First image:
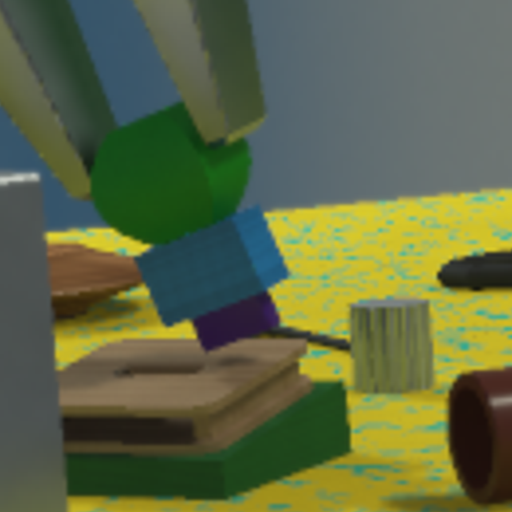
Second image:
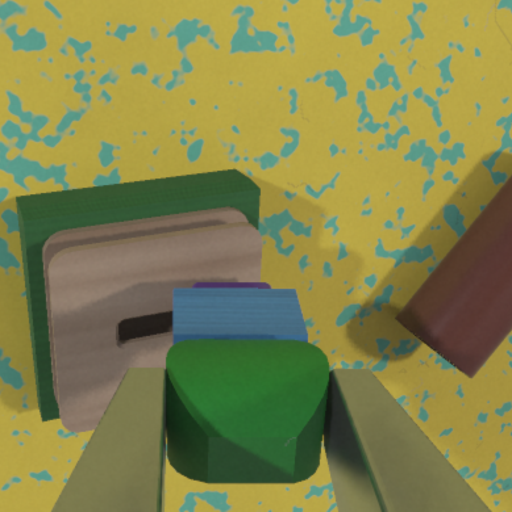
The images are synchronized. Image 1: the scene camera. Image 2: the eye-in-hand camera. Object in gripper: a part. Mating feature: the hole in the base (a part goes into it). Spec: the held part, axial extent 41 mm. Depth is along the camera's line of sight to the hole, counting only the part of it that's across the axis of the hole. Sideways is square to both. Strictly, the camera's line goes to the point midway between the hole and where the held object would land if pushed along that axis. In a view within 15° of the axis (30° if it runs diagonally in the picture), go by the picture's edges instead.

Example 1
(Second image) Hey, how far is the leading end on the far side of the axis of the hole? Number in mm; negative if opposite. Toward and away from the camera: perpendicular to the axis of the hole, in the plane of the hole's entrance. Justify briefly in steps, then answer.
The second image: leading end at (231, 292), hole at (158, 327)
The first image: leading end at (243, 337), hole at (159, 369)
Let g be the gap along the axis, d the offset away from the second image's camera, and s the offset to the right in the second image
s ≈ 14.9 mm
In the second image it looks 0.4 mm out along the axis: 0.63 g + 0.78 d - 0.07 s = 0.4
In the first image it looks 3.4 mm out along the axis: 0.97 g - 0.25 d - 0.02 s = 3.4
Solving: g = 3.6 mm, d = -1.0 mm
So: -1.0
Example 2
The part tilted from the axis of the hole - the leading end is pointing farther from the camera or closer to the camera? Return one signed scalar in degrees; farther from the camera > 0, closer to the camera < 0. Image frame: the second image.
9
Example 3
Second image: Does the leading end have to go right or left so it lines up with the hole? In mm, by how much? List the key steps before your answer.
Leading end at (231, 292), hole at (158, 327)
Gap along the axis ≈ 3.5 mm
Pushed straight in, it lands at (224, 283)
Its miss has a component of 79.0 px right
Scale that way ≈ 5.31 px/mm
Offset = 79.0 / 5.31 = 14.9 mm
So: 14.9 mm left
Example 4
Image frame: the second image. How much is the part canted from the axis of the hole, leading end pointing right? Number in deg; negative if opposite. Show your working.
Leading end at (231, 292)
30 mm back along its center line: (244, 403)
If it were straight, that would be at (305, 398)
The difference has a component of 54.9 px left
At about 6.74 px/mm, that's 54.9 / 6.74 = 8.1 mm
Its rear end leans asin(8.1 / 30) = 16° that way, so its leading end points right
So: 16
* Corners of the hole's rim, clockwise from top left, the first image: (113, 374), (128, 365), (206, 365), (191, 374)
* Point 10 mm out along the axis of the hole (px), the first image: (150, 313)
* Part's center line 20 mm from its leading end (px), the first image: (195, 230)
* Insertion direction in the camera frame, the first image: [0.17, 0.97, 0.18]
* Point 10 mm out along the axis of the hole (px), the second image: (175, 359)
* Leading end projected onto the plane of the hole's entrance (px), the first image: (246, 357)
